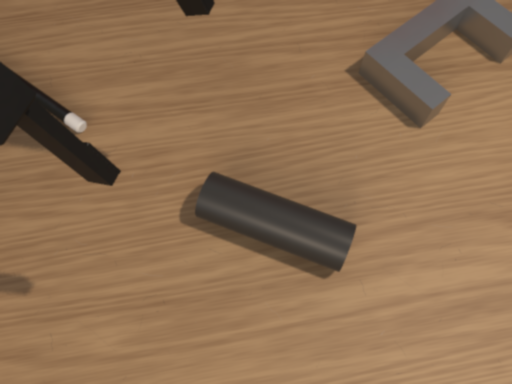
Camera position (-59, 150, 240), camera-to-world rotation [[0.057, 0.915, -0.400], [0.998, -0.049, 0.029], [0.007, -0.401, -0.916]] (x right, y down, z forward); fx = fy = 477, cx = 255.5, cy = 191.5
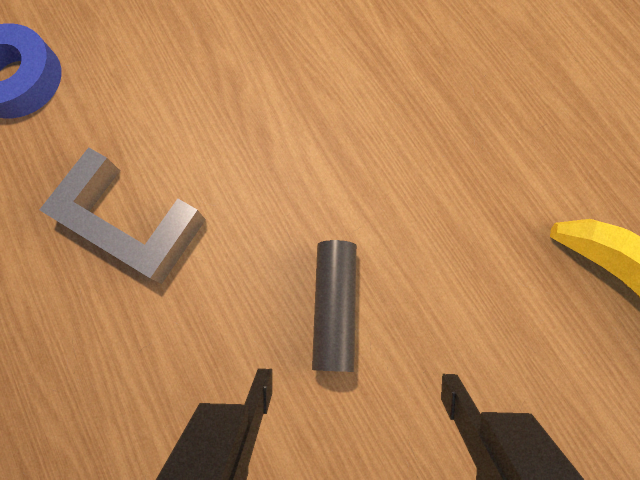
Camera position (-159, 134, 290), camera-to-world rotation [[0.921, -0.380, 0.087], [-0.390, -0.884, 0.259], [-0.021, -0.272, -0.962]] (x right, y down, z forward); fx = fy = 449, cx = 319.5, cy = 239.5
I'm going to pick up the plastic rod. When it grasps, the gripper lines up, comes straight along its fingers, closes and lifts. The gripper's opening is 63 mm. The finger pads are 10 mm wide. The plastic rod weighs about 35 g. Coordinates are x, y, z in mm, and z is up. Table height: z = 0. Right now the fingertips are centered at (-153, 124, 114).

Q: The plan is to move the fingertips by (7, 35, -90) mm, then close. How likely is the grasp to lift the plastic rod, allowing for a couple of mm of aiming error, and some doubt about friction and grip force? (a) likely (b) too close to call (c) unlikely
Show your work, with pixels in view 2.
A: Open fingertips: (281, 313) and (388, 316)
Their height above the table: 23 mm
Way in: clear.
The fingers overlap it by 4 mm from their tips.
They meet a corner or a slope.
That's too steep for friction to hold.
Answer: c

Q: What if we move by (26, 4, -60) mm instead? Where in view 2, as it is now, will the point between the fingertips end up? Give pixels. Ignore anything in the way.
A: (393, 350)

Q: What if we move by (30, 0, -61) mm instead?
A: (402, 355)

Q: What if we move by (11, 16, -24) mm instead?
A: (361, 336)
